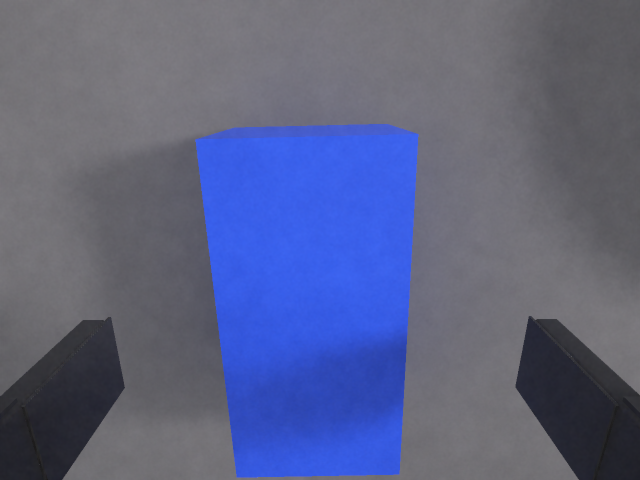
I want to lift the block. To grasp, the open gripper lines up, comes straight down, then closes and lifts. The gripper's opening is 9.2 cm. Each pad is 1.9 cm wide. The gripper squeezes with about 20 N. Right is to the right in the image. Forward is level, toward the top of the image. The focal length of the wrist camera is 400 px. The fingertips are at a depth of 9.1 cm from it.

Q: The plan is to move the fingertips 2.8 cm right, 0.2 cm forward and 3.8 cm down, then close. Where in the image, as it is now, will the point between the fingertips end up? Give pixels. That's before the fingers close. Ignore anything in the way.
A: (407, 277)

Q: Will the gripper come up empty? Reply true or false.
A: true

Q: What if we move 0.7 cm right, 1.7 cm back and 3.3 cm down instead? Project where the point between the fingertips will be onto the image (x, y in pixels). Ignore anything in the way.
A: (342, 338)

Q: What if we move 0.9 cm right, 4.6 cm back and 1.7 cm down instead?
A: (347, 448)
